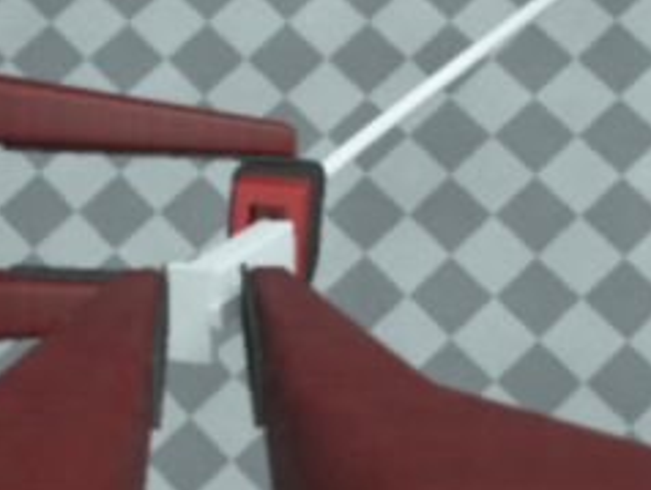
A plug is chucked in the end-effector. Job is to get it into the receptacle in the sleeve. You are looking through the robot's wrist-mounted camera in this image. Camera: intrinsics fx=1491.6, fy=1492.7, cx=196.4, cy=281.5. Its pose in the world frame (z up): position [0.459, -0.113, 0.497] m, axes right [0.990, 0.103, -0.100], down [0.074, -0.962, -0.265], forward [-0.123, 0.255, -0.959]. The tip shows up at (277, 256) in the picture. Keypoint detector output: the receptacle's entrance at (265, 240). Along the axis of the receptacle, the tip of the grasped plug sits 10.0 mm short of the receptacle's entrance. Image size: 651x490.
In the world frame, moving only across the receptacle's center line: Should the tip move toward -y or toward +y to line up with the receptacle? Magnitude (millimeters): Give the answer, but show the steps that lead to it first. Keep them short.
Move to the right ≈ -2.4 mm, along [1.00, 0.05, 0.02]
Move toward the bottom of the picture ≈ -0.5 mm, along [0.05, -0.90, -0.43]
y: -2.4 × 0.05 + -0.5 × -0.9 = 0.3 mm
Final answer: +y, 0.3 mm
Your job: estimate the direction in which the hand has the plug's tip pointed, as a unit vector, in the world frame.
[0.29, 0.52, -0.81]
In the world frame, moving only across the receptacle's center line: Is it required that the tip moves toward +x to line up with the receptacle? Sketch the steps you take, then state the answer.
Move to the right ≈ -2.4 mm, along [1.00, 0.05, 0.02]
Move toward the bottom of the picture ≈ -0.5 mm, along [0.05, -0.90, -0.43]
x: -2.4 × 1.0 + -0.5 × 0.05 = -2.4 mm
Final answer: No
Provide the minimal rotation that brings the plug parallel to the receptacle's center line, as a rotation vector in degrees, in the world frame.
[-7, 15, 7]
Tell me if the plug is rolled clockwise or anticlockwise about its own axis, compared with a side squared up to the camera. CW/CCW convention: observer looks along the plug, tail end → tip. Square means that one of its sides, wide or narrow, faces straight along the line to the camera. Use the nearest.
Clockwise
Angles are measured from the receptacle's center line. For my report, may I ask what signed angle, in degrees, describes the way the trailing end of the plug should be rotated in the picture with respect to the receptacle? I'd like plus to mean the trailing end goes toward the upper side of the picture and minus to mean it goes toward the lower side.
+6°
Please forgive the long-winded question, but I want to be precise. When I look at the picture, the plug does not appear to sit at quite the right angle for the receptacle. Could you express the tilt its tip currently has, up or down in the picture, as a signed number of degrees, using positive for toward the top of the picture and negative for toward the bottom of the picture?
+6°
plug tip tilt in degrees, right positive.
17
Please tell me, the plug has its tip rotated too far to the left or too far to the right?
Too far to the right.
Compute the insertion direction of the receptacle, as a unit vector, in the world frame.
[0.00, 0.43, -0.90]
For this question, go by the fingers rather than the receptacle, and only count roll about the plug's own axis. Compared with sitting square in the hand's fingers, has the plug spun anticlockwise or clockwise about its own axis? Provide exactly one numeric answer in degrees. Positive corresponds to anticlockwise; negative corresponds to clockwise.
2
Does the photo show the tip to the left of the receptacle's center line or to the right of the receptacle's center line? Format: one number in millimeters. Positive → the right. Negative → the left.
2.4
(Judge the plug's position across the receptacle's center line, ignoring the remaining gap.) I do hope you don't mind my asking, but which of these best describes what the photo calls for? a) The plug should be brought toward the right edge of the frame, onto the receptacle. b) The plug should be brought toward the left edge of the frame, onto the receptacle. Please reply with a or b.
b
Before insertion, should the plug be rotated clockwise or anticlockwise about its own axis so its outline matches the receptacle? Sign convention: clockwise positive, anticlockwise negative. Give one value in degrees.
5
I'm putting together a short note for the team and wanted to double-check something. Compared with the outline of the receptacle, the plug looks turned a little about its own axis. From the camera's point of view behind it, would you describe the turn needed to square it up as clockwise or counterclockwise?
Clockwise
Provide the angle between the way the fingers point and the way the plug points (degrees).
25°
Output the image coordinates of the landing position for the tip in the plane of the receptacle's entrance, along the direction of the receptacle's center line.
(284, 244)
